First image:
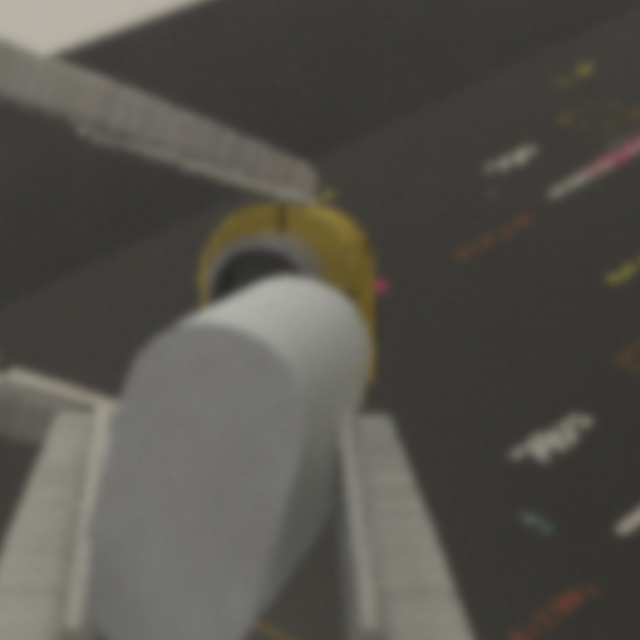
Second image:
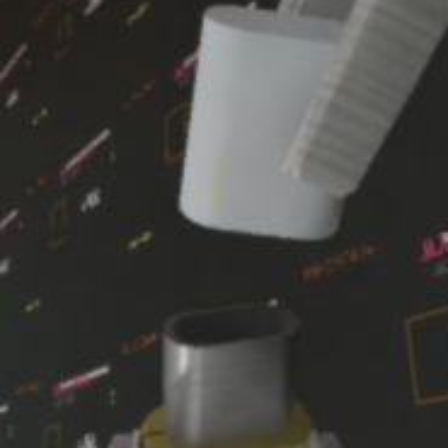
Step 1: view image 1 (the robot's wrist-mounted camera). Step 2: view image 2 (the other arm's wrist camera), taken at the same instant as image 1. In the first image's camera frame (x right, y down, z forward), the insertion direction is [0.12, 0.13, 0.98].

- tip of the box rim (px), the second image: [232, 324]
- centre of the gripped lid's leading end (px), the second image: [258, 214]

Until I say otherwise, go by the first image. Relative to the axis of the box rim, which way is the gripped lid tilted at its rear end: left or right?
left

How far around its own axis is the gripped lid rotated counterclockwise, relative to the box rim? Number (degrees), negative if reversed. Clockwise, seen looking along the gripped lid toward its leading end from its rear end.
-18

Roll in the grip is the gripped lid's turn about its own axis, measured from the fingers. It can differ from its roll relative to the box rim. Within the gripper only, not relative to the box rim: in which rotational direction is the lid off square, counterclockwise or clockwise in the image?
Clockwise

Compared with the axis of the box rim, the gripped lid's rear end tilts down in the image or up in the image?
down

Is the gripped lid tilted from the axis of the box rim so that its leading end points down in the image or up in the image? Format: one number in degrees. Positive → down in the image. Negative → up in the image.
-4
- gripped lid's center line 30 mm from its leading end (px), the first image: [198, 488]
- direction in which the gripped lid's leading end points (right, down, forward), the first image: [0.24, 0.06, 0.97]
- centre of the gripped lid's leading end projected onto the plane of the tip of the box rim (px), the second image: [252, 310]
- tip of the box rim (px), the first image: [260, 347]
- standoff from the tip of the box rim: 19.0 mm

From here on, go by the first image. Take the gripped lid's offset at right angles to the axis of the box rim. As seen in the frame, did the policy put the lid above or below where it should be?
Below

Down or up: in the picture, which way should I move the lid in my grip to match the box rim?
up
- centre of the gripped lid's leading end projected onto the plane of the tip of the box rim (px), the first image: [295, 394]
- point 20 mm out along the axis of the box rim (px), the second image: [237, 219]
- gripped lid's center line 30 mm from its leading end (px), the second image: [291, 41]
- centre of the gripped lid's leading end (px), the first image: [278, 415]
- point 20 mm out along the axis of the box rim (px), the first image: [238, 362]

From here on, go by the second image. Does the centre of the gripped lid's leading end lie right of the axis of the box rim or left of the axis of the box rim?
right

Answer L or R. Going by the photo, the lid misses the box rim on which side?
R
